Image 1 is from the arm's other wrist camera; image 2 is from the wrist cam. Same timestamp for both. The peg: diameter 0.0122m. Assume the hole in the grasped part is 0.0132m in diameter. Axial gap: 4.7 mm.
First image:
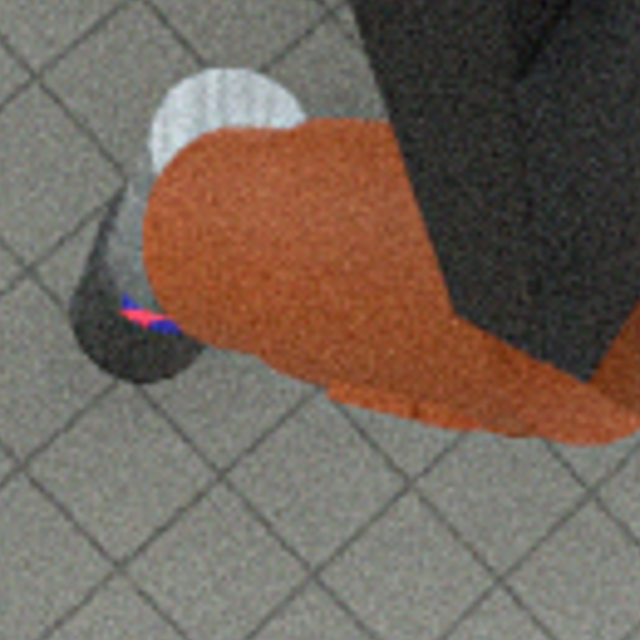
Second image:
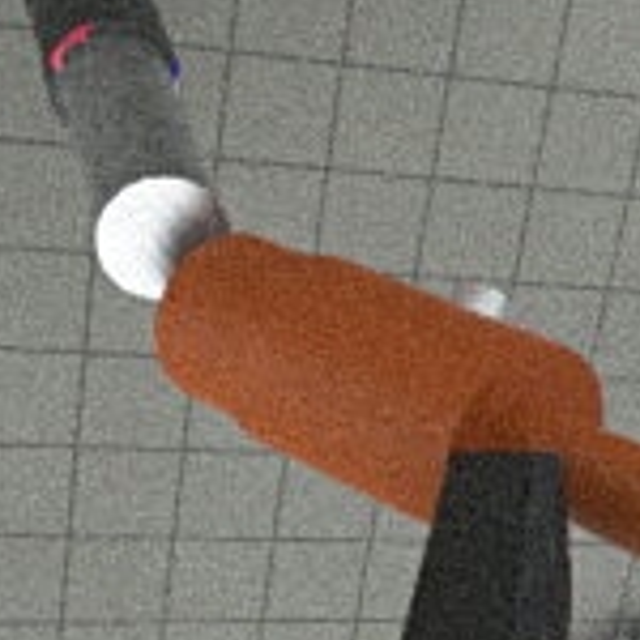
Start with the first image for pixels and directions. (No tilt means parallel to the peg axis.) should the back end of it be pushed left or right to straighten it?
left
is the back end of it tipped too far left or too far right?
right
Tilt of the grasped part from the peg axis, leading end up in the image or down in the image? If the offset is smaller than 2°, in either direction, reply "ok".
Up
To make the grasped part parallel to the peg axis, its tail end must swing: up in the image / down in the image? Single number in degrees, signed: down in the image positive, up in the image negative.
-13
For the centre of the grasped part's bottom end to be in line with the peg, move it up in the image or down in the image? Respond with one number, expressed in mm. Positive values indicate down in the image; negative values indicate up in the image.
-7.9
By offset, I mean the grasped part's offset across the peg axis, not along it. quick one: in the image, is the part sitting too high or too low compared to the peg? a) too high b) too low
b
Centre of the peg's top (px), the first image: [233, 147]
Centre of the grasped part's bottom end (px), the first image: [239, 238]
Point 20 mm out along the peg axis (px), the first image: [271, 78]
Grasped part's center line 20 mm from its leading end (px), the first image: [399, 263]
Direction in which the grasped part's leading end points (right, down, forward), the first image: [-0.67, -0.18, 0.72]
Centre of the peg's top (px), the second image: [165, 239]
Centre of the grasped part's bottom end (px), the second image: [226, 316]
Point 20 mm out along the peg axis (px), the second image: [194, 331]
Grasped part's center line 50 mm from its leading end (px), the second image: [609, 487]
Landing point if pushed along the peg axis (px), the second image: [219, 296]
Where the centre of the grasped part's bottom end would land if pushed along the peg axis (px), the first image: [231, 250]
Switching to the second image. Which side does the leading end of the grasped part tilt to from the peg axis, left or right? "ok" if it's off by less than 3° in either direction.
Left
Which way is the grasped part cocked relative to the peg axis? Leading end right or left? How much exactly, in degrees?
Left, 29°
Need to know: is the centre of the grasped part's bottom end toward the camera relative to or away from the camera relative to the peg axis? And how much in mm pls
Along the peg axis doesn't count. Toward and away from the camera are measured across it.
Away, 7.2 mm
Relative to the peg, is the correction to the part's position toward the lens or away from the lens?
Toward the lens
